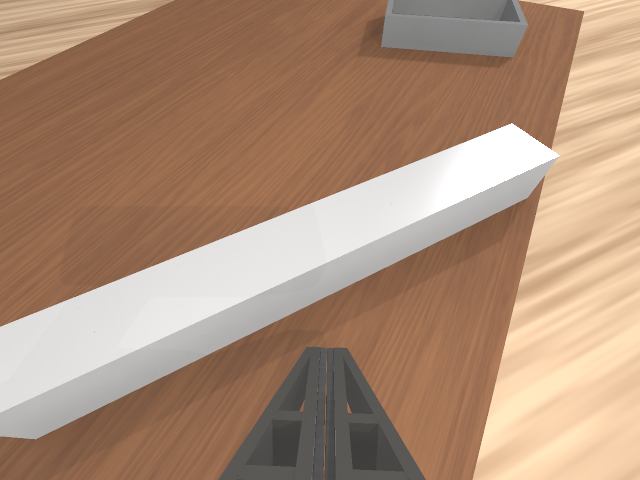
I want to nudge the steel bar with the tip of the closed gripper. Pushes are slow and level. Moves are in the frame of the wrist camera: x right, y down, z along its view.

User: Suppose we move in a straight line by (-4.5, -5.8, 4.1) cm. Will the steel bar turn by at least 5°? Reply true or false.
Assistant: true
